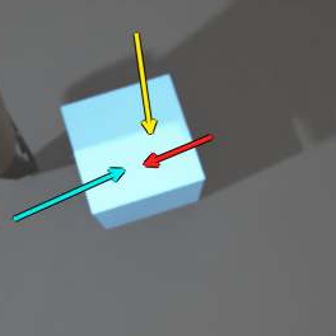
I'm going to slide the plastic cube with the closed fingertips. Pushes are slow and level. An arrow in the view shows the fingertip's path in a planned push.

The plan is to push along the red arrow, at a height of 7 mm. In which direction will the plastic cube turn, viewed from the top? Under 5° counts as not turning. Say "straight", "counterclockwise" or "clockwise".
straight

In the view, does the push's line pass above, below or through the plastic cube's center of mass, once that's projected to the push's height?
Through it

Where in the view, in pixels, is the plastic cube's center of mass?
[135, 158]

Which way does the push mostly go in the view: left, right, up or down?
left

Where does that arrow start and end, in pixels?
From [210, 137] to [146, 163]
